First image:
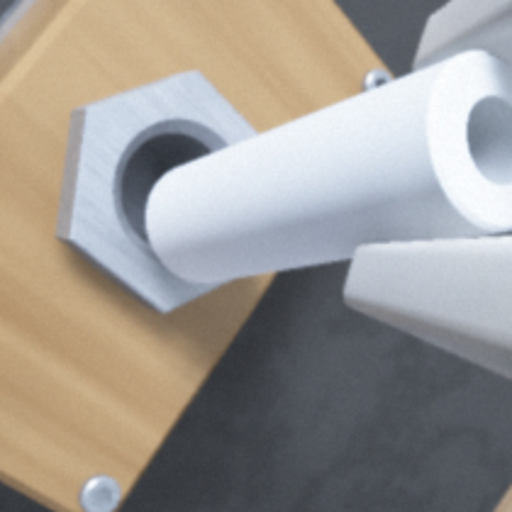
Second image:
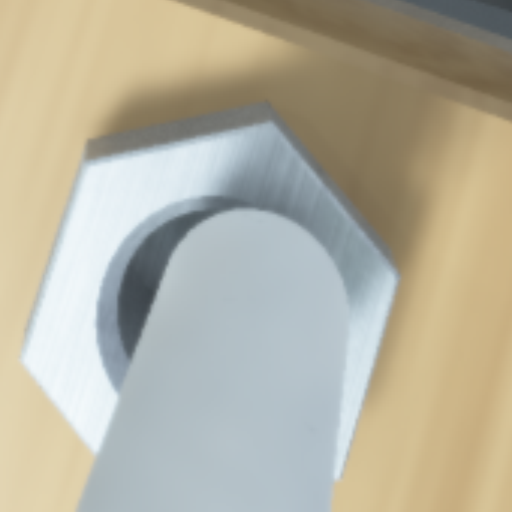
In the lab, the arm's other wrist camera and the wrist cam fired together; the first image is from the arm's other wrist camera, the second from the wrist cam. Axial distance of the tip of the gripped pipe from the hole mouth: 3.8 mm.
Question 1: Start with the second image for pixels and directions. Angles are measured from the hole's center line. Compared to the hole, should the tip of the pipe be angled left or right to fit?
Left.
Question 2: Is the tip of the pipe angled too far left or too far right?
Too far right
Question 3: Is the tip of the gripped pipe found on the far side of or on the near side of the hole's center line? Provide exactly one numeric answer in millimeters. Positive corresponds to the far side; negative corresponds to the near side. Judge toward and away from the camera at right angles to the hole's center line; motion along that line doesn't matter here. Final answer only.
-2
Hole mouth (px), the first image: (182, 193)
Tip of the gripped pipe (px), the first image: (200, 224)
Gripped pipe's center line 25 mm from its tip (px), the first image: (298, 196)
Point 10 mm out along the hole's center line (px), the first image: (214, 194)
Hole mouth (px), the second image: (211, 320)
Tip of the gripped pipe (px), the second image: (254, 310)
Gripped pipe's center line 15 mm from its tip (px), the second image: (232, 402)
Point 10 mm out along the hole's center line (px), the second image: (215, 375)
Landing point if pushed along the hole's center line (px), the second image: (251, 291)
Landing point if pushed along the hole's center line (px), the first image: (188, 222)
